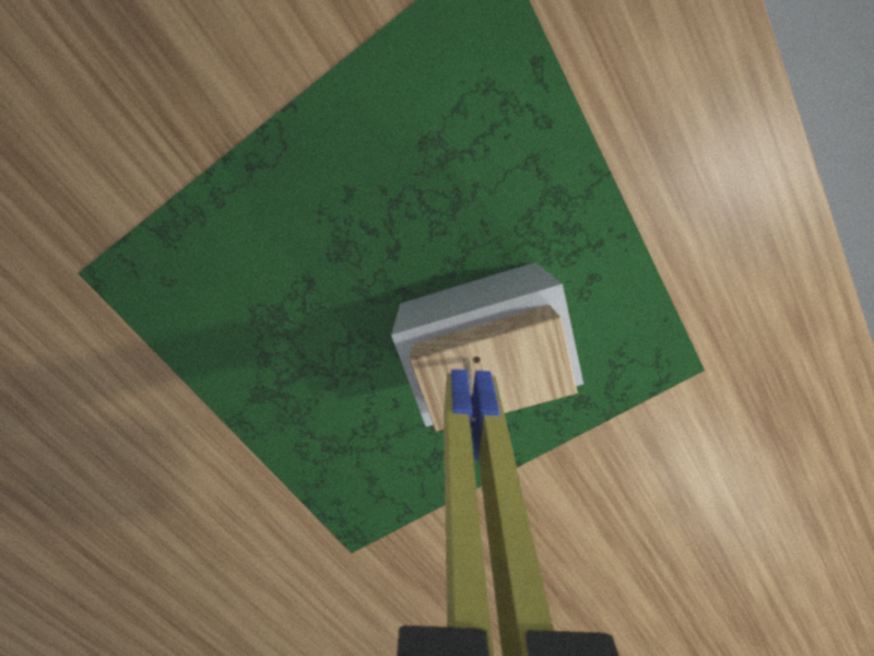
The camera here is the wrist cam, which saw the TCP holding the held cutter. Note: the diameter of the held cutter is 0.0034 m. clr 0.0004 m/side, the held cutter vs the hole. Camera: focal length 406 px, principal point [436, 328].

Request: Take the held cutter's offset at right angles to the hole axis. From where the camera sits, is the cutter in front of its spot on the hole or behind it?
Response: in front

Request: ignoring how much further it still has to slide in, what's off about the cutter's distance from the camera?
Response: it's too close

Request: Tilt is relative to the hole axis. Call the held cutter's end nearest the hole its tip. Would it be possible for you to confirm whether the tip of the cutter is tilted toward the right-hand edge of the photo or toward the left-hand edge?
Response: It is tilted toward the right-hand edge.

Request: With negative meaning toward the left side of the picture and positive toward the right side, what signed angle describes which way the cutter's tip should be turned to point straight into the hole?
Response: -2°

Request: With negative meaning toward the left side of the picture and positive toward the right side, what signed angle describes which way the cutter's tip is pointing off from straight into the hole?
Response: +2°

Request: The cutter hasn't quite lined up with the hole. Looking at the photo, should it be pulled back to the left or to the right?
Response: It should be pulled back to the right.
